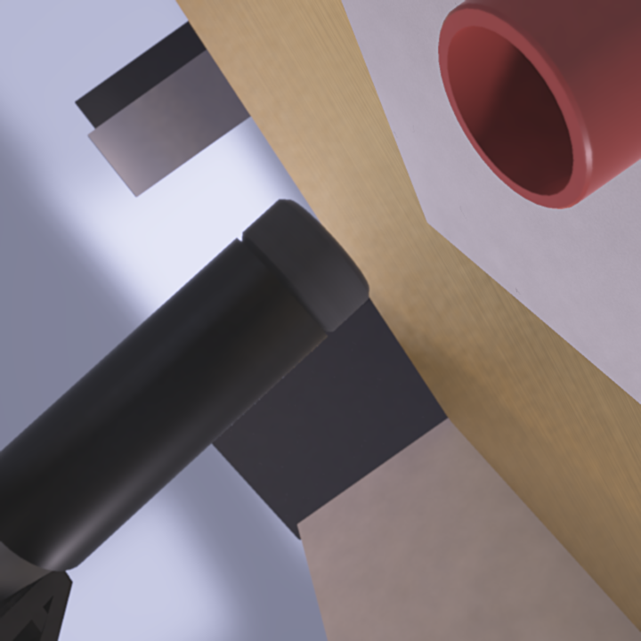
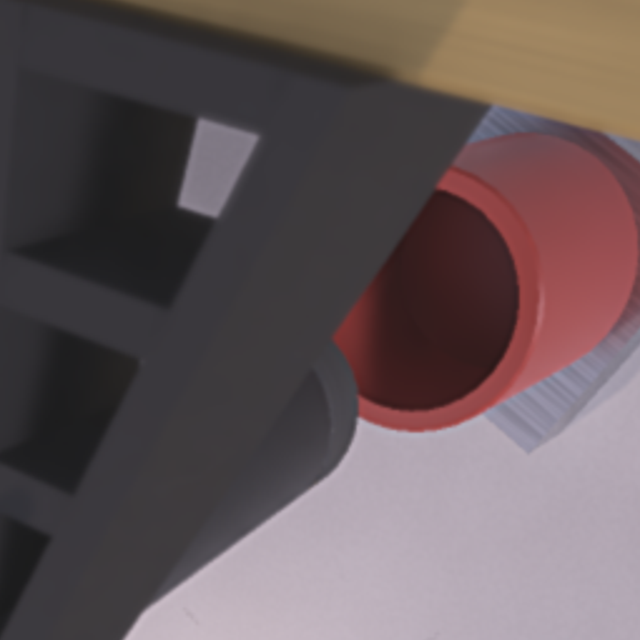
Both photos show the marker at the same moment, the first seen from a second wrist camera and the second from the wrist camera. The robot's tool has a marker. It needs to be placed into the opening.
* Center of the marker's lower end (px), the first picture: (328, 245)
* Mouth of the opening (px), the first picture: (505, 116)
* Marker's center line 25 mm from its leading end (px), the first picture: (196, 366)
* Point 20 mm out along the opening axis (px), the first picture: (379, 205)
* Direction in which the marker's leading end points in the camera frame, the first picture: [0.74, -0.68, 0.04]
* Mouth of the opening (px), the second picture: (409, 302)
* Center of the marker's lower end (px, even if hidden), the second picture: (271, 403)
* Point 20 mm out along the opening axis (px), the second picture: (323, 337)
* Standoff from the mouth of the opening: 0.0280 m
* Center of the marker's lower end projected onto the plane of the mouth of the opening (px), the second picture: (395, 348)
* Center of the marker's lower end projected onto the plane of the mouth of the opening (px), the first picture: (491, 129)
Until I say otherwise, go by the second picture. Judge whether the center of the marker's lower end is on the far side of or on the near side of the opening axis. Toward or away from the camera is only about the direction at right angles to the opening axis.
Far side
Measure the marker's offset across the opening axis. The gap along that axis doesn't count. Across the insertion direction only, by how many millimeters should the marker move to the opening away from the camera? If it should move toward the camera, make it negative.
-3.4 mm
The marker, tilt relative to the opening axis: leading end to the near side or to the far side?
Far side
